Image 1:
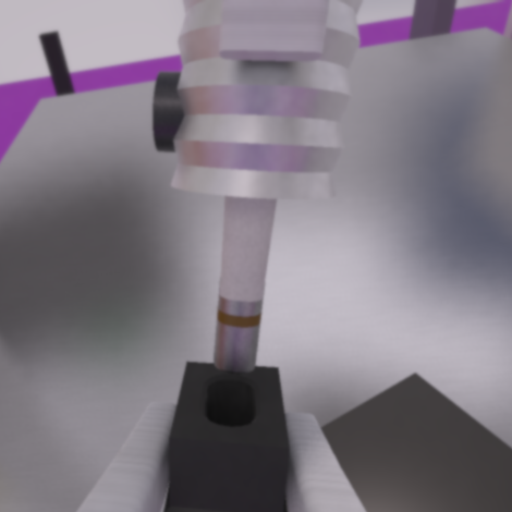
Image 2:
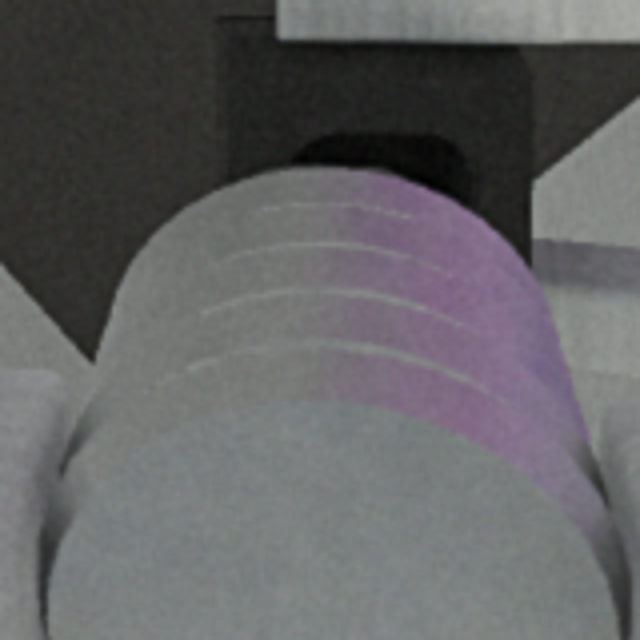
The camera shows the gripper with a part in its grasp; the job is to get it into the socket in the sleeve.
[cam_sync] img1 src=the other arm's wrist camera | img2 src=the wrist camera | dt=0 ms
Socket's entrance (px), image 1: [230, 398]
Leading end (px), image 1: [234, 357]
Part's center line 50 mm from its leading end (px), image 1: [256, 137]
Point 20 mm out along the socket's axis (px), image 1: [234, 320]
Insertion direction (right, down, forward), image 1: [0.01, 0.93, 0.37]
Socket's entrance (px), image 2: [379, 186]
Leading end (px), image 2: [330, 207]
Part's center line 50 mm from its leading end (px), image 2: [328, 417]
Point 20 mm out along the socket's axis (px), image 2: [395, 258]
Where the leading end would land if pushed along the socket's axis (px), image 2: [326, 181]
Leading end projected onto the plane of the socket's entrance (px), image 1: [233, 385]

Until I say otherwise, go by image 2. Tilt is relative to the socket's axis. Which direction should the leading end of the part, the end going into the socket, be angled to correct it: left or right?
left

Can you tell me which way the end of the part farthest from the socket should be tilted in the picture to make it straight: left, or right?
Right

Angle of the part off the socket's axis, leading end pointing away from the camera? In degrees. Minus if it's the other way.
3

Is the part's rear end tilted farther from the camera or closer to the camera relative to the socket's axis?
Closer

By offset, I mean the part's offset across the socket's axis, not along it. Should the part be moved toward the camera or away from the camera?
away from the camera

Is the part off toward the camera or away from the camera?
toward the camera
